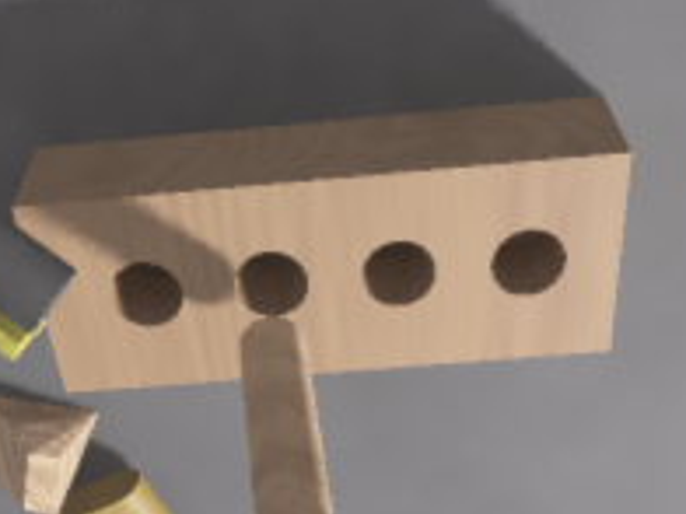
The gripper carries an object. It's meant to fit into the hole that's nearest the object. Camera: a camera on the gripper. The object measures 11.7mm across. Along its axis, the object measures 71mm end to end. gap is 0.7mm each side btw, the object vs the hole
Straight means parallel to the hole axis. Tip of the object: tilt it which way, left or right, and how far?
5.9° to the right
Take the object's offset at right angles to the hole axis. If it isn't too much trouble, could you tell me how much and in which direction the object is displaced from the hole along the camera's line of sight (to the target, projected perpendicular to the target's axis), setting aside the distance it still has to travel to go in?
7 mm away from the camera
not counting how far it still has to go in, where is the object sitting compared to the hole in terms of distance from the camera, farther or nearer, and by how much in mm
farther, 7 mm
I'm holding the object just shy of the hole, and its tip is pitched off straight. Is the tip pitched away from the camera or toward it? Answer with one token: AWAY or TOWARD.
TOWARD
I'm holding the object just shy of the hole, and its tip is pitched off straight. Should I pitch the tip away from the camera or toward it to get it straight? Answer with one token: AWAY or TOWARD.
AWAY
